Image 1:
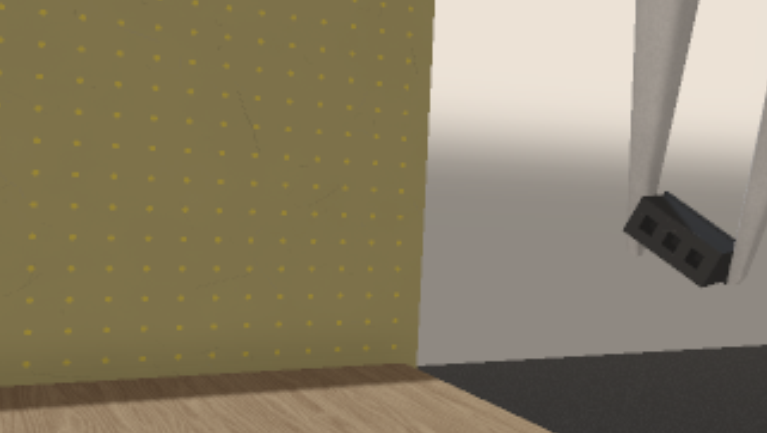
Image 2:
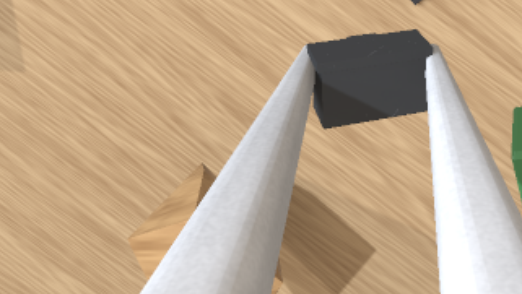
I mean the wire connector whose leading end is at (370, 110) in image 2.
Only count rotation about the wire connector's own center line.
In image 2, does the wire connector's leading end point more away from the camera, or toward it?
Away
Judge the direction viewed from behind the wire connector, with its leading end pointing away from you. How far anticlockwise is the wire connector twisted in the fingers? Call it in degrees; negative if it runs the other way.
+19
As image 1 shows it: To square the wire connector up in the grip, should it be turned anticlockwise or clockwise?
Anticlockwise
